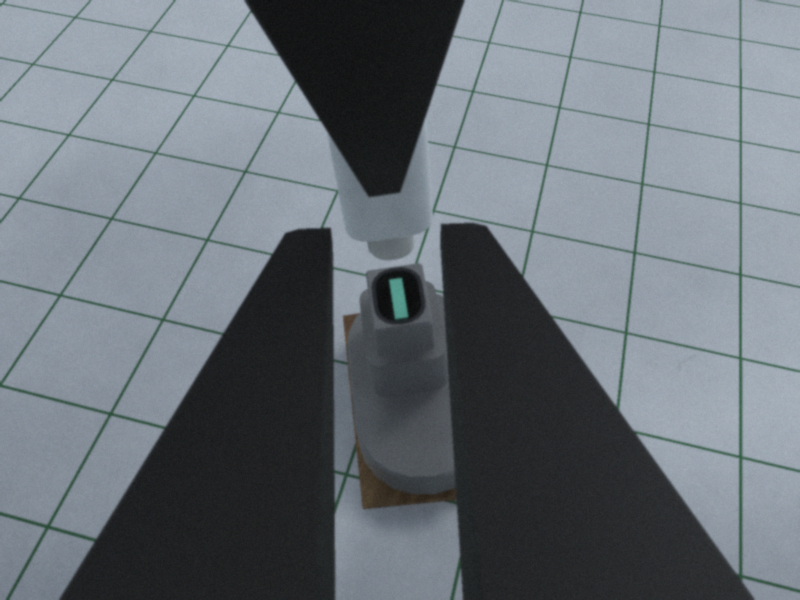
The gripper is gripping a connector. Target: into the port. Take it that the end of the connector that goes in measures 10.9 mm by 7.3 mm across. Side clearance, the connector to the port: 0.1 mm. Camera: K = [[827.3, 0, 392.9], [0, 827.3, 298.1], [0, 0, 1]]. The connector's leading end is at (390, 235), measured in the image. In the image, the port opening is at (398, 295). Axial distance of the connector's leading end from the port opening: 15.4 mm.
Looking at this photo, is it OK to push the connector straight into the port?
Yes. It's lined up and straight, so push it straight in.

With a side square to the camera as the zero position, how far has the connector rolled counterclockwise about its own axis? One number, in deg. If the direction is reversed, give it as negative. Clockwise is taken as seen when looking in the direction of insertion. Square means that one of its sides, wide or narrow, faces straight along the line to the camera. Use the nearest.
1
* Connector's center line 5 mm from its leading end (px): (387, 213)
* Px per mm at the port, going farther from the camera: 4.5
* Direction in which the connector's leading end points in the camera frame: [0.08, 0.61, 0.79]
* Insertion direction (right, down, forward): [0.08, 0.61, 0.79]
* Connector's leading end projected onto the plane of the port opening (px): (397, 295)
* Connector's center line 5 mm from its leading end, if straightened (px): (387, 213)
